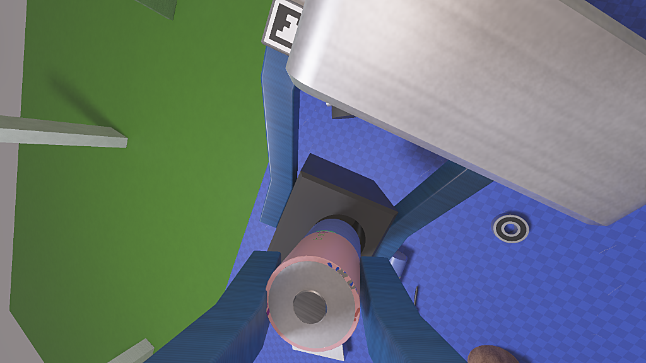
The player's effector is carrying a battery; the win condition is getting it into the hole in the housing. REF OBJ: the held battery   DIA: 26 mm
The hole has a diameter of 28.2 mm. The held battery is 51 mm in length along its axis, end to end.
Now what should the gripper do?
Tilt the battery's tail end 7.3° to the right and 13.1° further from the camera, pivoting on its tip. Shift the battery 0.0023 m to the right. Then slide it straight in.
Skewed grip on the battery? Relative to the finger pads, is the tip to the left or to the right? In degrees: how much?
right, 8.8°
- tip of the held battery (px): [332, 245]
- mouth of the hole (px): [337, 240]
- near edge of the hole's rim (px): [335, 214]
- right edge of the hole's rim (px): [365, 239]
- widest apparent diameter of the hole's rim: 56 px
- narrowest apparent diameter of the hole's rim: 50 px
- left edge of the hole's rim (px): [309, 242]
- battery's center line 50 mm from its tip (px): [310, 304]
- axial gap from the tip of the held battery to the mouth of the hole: 0.0048 m
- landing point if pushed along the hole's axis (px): [332, 240]
